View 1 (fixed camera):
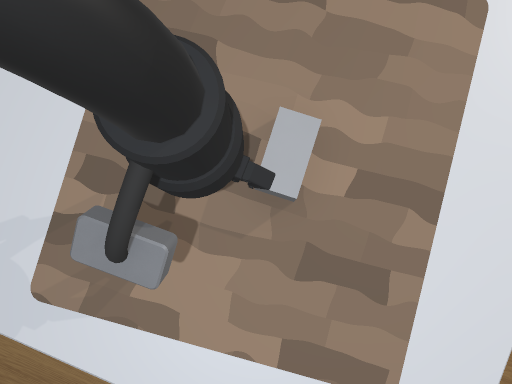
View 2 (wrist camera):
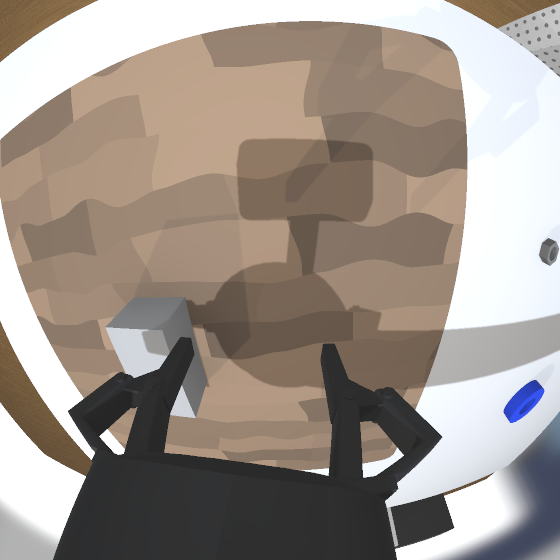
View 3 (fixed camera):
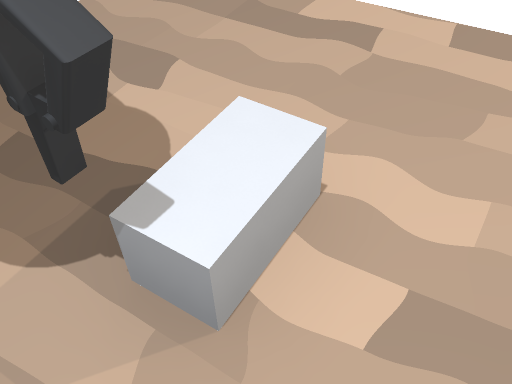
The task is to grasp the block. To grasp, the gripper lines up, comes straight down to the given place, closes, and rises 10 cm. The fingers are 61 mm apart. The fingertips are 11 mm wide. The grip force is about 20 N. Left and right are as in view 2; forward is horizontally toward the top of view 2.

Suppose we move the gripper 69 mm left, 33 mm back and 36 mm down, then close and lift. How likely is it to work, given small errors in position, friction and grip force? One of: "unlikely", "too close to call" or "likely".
likely
